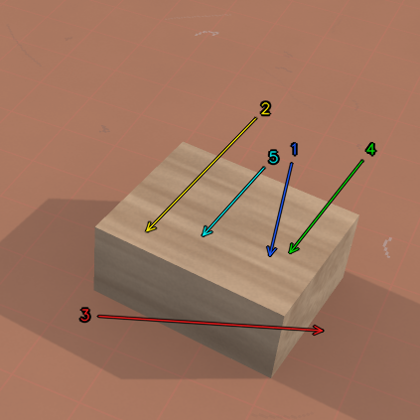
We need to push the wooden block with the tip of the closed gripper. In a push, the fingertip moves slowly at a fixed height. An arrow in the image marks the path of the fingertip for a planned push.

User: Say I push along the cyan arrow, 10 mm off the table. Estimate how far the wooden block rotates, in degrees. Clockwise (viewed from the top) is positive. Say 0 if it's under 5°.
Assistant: -18
